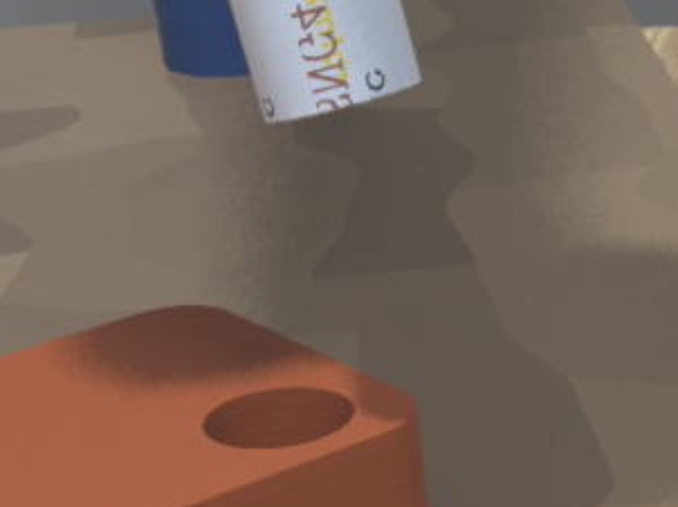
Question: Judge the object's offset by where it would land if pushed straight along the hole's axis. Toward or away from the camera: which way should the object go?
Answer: Away from the camera
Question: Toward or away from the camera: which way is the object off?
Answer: Toward the camera
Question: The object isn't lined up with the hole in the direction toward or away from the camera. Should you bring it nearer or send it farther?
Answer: Farther
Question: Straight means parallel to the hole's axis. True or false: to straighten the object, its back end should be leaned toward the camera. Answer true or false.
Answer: true
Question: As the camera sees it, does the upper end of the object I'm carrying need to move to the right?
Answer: Yes
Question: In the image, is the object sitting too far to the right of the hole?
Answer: Yes
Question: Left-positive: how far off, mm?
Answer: -14.5 mm
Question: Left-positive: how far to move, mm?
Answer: 14.5 mm
